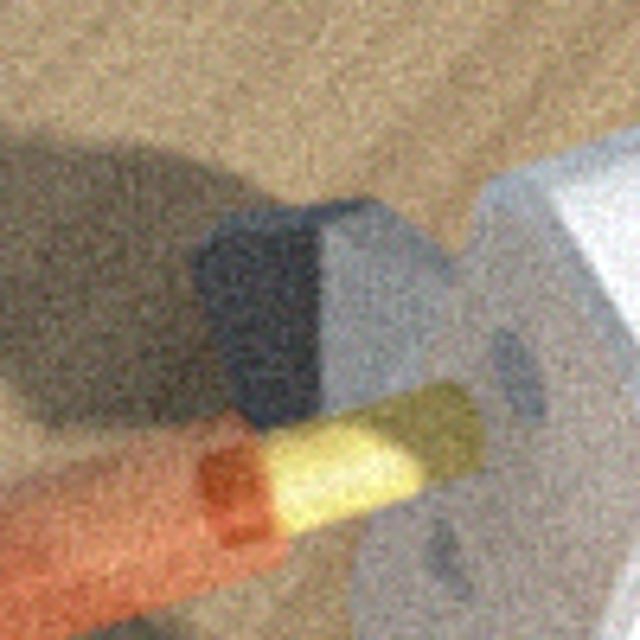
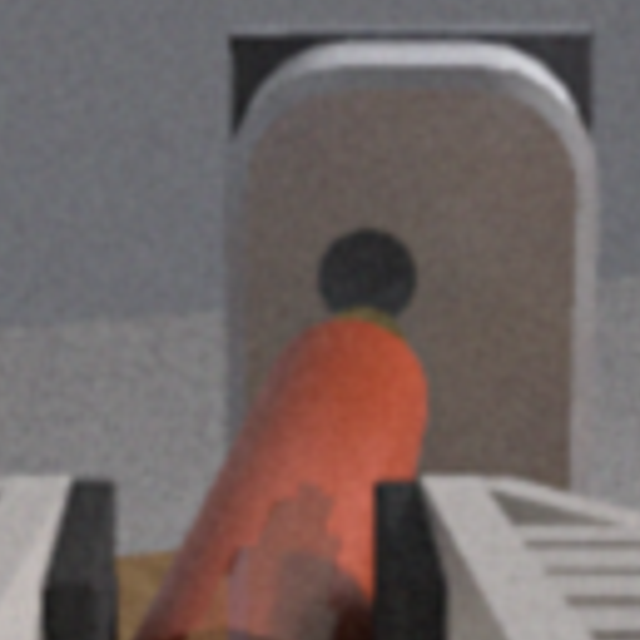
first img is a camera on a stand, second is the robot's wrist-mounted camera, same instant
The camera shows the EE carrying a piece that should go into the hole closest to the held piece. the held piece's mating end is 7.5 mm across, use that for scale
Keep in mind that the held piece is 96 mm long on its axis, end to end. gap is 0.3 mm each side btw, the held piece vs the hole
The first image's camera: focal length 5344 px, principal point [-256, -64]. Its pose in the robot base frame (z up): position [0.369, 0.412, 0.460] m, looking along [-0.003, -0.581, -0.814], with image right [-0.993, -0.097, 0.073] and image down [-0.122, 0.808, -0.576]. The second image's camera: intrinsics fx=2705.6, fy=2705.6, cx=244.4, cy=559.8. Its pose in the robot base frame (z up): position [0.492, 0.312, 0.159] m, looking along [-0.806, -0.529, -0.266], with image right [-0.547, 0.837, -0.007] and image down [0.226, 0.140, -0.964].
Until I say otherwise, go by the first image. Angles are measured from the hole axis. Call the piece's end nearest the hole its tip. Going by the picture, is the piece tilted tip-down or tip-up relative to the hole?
tip-down
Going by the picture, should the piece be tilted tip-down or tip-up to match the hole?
tip-up
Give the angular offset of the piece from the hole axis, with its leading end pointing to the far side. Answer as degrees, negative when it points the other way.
-1
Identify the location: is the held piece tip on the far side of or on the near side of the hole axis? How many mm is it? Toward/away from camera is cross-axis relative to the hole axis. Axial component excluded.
5.2 mm to the far side
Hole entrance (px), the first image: [518, 376]
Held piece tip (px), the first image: [465, 423]
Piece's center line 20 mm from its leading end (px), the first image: [223, 500]
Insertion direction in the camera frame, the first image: [0.91, -0.30, 0.29]
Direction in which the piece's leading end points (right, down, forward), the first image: [0.93, -0.26, 0.26]
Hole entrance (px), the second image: [367, 278]
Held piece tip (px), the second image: [362, 353]
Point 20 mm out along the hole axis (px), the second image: [363, 323]
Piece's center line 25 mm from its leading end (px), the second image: [338, 421]
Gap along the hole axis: 3.2 mm
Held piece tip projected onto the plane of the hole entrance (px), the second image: [362, 345]
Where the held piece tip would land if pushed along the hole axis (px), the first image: [502, 410]
